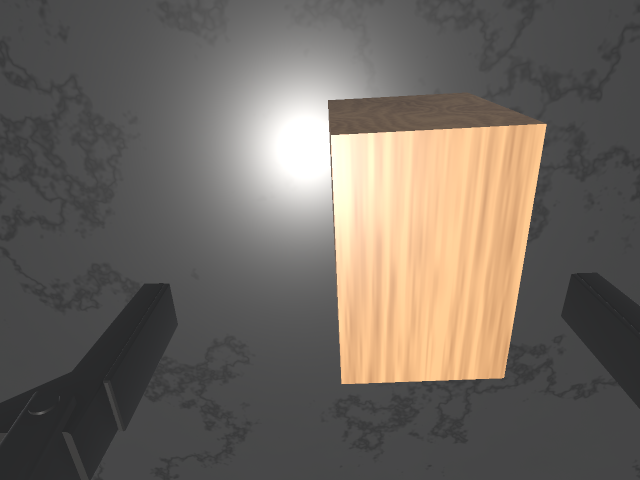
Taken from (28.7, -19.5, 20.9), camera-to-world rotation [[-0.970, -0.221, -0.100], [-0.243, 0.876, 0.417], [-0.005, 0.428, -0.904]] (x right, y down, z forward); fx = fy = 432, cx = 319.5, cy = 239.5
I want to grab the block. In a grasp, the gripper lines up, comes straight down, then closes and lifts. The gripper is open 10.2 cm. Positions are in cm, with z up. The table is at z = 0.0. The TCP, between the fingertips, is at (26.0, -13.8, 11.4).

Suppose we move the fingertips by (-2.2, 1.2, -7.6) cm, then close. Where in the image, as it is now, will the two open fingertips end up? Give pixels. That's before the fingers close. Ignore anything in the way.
(275, 240) and (510, 233)

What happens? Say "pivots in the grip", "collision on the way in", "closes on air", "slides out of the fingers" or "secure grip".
secure grip
